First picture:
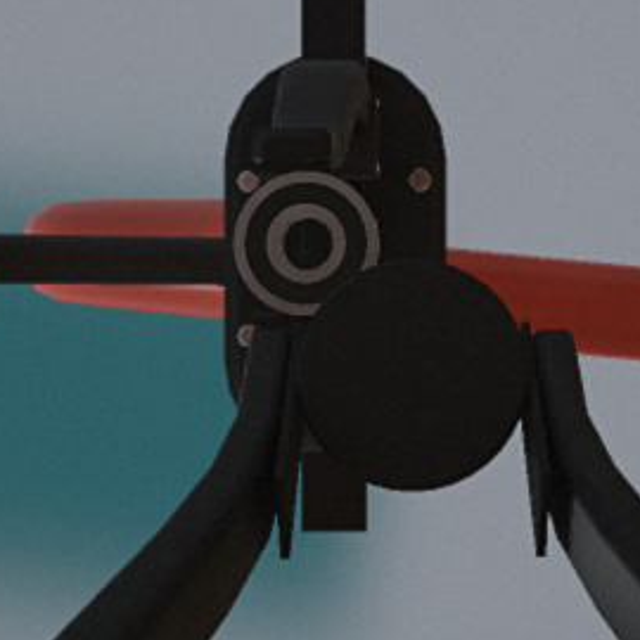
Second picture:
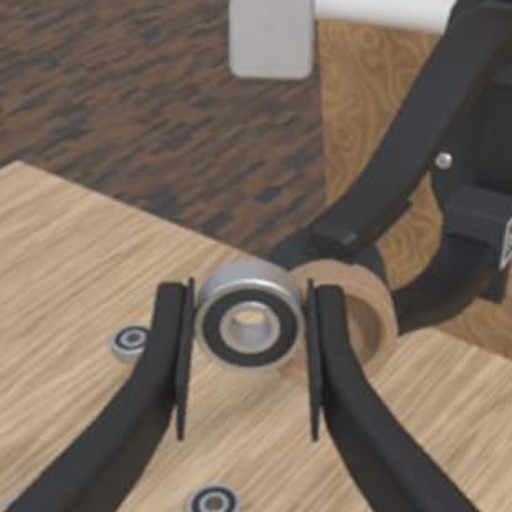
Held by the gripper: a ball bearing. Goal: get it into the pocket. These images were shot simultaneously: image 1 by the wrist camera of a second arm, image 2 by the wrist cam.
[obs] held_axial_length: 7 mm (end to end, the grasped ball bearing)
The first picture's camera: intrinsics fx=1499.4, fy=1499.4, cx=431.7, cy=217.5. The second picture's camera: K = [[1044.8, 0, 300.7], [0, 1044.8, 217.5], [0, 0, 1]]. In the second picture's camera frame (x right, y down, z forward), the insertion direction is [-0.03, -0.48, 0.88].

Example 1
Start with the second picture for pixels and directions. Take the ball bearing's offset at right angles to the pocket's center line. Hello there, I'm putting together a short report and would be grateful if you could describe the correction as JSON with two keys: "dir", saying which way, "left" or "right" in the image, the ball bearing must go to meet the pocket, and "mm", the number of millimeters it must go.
{"dir": "right", "mm": 15.1}
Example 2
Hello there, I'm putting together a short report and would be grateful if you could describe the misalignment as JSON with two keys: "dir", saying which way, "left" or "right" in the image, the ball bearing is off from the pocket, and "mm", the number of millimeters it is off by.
{"dir": "left", "mm": 15.1}
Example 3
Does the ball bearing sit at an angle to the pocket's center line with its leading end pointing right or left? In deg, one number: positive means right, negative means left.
0
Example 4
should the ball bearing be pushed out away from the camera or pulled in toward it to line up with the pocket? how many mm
pushed out away from the camera, 15.8 mm
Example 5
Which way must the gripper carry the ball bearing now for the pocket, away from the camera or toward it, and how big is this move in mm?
Away from the camera, 15.8 mm.
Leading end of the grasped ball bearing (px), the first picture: (305, 243)
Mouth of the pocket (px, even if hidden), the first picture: (412, 363)
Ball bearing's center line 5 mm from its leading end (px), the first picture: (308, 244)
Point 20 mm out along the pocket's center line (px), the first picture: (412, 356)
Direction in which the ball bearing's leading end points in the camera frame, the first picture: [0.01, -0.04, -1.00]
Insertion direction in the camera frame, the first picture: [0.01, -0.04, -1.00]
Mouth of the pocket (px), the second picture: (330, 338)
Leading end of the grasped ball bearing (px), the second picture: (250, 306)
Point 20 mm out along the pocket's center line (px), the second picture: (336, 401)
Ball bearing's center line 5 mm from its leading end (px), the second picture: (250, 322)
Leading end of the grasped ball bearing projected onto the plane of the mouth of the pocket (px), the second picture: (251, 274)
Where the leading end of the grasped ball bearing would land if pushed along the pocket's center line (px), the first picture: (299, 241)
